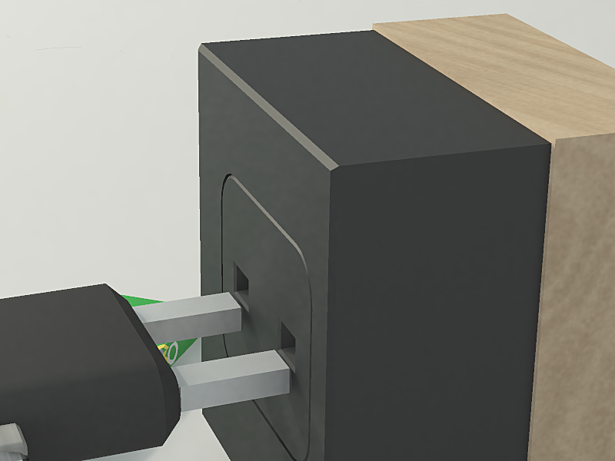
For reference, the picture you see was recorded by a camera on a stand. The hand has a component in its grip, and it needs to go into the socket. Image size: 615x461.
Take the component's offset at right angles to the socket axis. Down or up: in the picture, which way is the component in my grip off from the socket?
down
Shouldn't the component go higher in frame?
Yes
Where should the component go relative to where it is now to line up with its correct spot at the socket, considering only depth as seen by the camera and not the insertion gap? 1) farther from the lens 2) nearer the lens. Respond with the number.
2
